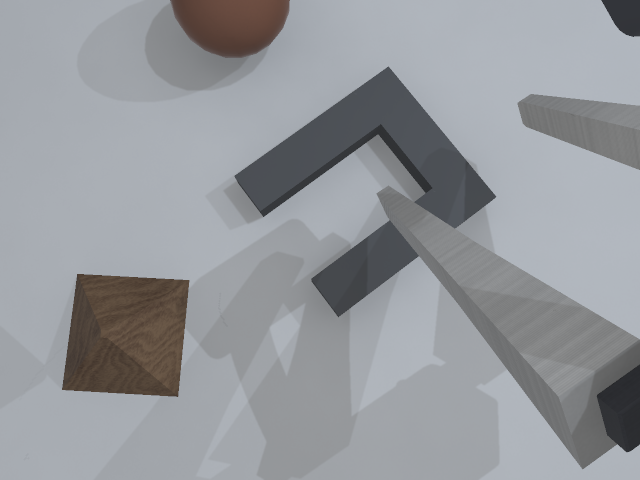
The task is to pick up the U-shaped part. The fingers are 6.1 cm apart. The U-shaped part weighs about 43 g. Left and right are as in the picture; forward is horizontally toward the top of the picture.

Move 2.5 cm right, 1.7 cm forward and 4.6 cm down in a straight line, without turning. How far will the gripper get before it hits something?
About 2.5 cm
